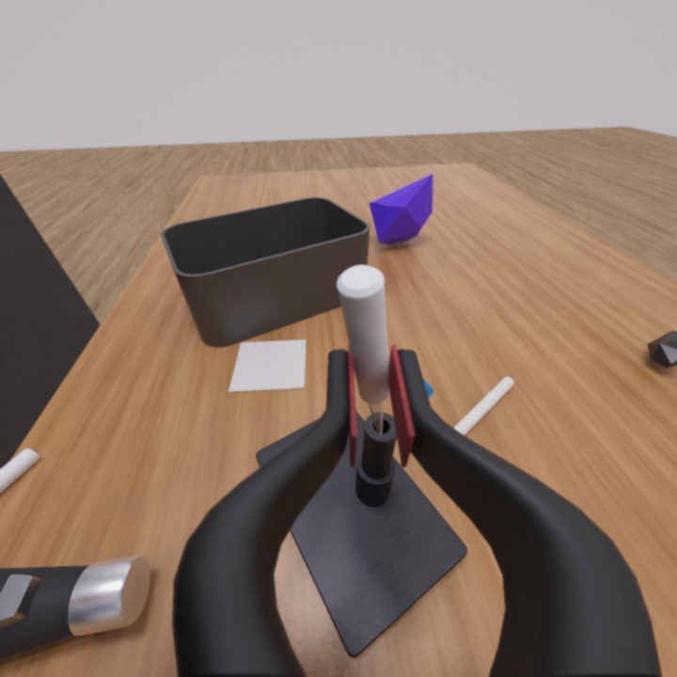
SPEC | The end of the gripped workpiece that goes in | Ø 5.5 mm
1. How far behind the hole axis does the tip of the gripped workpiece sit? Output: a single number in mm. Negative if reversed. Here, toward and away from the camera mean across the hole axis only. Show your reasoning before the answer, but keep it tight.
Leading end at x=379, y=434, hole at x=381, y=426
Gap along the axis ≈ 4.3 mm
Pushed straight in, it lands at x=379, y=441
Its miss has a component of 15.1 px toward the viewer
Scale that way ≈ 2.48 px/mm
Offset = 15.1 / 2.48 = 6.1 mm
Final answer: -6.1
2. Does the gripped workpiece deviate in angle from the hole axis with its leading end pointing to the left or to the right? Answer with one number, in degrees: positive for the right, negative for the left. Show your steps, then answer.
Leading end at x=379, y=434
50 mm back along its center line: x=368, y=343
If it were straight, that would be at x=396, y=319
The difference has a component of 23.4 px to the left
At about 4.44 px/mm, that's 23.4 / 4.44 = 5.3 mm
Its tail end leans asin(5.3 / 50) = 6° that way, so its leading end points to the right
Final answer: 6
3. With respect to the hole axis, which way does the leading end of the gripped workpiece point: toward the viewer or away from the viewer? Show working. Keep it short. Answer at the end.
If it were straight, the gripped workpiece would be seen about 32° from end-on
It's seen about 23° from end-on
Its tail end leans 32 - 23 = 9° toward the viewer, so its leading end points away from the viewer
Final answer: away
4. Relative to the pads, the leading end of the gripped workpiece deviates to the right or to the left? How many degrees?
9° right
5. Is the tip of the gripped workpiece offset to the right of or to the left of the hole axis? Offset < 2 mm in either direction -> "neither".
neither
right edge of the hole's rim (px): x=390, y=427
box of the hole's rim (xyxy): [372, 418, 390, 433]
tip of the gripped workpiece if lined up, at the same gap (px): x=382, y=419
